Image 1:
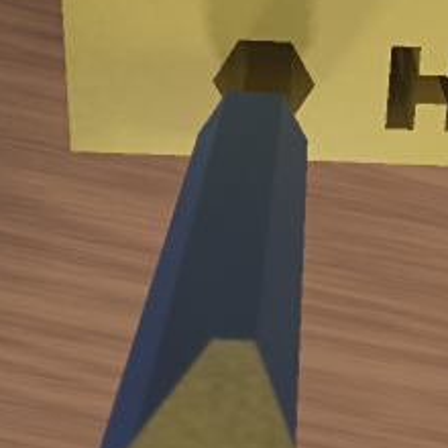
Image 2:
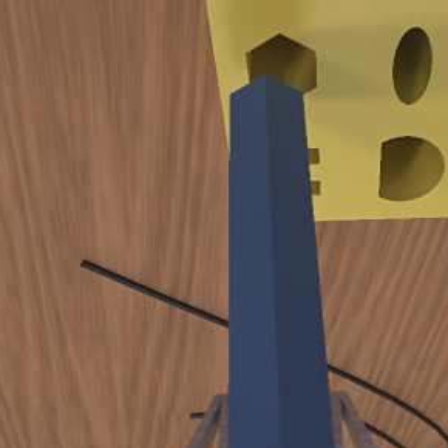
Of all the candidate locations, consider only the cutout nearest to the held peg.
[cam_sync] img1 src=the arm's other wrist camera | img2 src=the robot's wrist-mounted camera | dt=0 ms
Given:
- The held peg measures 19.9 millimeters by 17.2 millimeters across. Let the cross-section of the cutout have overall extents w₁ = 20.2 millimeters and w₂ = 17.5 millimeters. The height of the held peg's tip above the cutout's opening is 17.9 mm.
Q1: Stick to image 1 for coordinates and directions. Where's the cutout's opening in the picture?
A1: (263, 83)
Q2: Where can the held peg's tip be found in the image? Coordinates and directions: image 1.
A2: (253, 137)
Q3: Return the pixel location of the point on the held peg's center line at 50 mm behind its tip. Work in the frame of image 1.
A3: (227, 281)
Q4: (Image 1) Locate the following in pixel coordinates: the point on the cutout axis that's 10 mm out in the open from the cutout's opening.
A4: (261, 103)
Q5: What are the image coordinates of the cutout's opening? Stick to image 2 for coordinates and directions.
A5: (282, 70)
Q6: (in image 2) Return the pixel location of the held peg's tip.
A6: (267, 111)
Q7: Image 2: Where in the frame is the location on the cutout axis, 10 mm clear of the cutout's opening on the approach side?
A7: (282, 94)
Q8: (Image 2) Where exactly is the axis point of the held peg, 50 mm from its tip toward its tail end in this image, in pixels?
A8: (274, 264)
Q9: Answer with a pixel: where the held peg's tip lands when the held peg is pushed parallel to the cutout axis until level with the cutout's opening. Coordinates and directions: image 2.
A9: (268, 67)
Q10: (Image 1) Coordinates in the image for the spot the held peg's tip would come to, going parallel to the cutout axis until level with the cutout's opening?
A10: (258, 98)
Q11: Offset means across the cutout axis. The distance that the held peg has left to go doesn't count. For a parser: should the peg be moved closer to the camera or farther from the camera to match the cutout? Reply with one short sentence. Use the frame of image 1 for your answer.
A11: It should be moved closer to the camera.
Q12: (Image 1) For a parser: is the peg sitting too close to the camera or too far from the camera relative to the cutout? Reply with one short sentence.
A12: It is too far from the camera.
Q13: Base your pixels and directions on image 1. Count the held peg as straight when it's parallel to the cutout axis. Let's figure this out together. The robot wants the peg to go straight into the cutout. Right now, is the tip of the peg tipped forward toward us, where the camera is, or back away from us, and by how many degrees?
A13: Back away from us, 2.3 degrees.
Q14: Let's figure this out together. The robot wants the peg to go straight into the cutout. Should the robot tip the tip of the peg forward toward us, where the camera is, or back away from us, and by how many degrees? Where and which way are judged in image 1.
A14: Forward toward us, 2.3 degrees.
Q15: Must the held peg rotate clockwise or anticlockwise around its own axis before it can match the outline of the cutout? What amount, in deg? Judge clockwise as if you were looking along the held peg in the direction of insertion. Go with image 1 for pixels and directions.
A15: Anticlockwise, 1.3 deg
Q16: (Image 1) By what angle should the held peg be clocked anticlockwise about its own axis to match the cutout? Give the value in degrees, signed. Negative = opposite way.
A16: +1.3
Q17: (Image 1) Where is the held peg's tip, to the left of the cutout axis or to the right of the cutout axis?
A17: Left
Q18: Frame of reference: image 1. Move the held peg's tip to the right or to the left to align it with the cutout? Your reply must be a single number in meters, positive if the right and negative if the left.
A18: +0.0008
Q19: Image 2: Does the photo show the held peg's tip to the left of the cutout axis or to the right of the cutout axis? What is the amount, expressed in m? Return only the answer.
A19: Left, 0.0035 m
